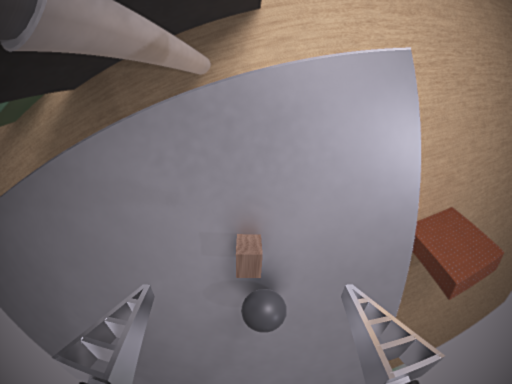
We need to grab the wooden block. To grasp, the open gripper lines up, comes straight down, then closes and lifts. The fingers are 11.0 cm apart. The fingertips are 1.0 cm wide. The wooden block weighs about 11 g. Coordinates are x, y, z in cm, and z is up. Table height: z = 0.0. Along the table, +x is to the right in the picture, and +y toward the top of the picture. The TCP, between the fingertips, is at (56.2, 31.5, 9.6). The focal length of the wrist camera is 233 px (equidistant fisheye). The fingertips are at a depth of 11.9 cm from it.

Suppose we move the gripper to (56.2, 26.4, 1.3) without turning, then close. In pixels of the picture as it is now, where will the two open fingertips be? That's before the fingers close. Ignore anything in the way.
(191, 260) and (304, 260)

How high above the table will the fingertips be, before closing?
1.3 cm

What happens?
It's held firmly, and lifts cleanly.
